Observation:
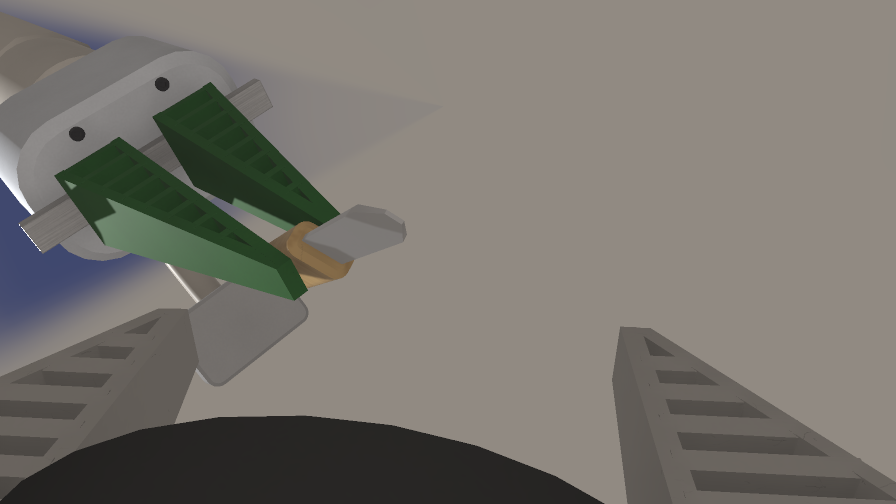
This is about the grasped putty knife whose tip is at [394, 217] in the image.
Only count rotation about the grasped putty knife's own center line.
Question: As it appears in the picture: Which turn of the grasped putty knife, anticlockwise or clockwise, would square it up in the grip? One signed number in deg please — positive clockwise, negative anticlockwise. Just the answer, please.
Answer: 23
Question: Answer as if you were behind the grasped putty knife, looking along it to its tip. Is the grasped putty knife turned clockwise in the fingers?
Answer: yes
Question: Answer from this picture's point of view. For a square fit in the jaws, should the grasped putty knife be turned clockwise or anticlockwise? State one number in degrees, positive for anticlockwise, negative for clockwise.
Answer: -23
